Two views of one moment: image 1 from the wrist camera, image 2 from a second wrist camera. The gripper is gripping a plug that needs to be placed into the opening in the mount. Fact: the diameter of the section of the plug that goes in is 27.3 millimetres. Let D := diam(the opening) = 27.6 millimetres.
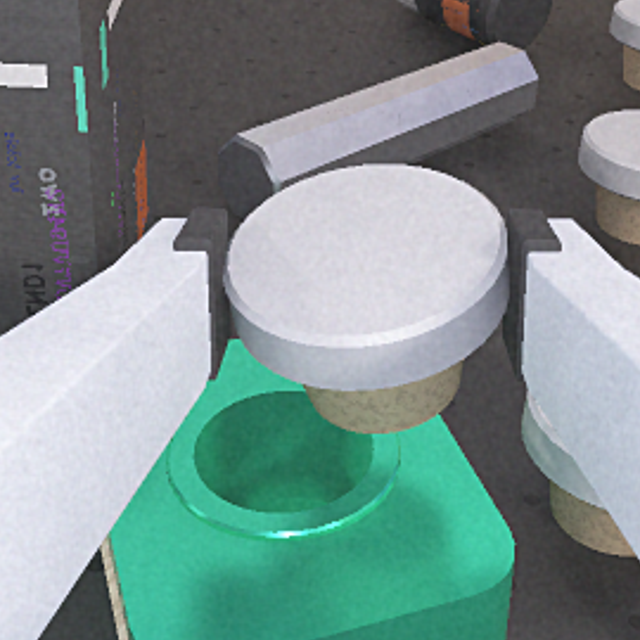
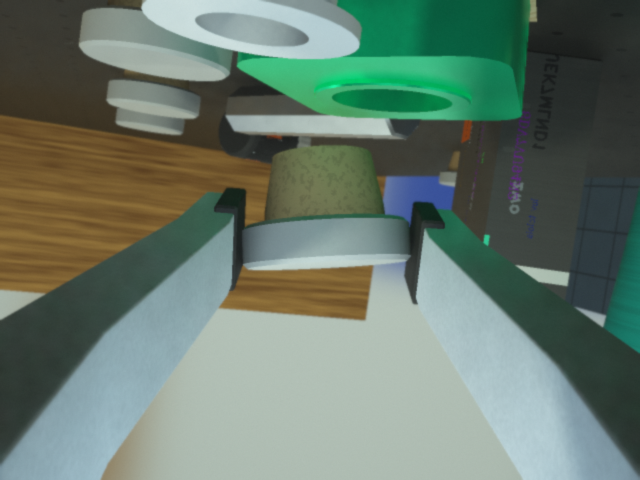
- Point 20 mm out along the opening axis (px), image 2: (384, 188)
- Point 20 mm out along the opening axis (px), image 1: (278, 343)
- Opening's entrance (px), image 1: (284, 448)
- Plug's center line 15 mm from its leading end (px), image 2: (324, 220)
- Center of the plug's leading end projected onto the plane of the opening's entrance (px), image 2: (325, 97)
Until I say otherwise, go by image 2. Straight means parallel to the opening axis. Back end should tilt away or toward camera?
away
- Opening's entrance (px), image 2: (391, 101)
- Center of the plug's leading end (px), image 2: (321, 156)
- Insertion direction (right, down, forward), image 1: [0.00, 0.83, 0.56]
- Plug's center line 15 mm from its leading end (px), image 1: (371, 299)
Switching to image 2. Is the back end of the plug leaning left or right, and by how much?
Right, 7°
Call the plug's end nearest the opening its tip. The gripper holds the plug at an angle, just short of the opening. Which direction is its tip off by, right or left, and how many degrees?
Left, 7 degrees
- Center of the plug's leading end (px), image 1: (383, 376)
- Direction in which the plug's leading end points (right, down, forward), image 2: [-0.05, -1.00, 0.08]
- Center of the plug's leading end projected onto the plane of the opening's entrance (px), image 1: (382, 445)
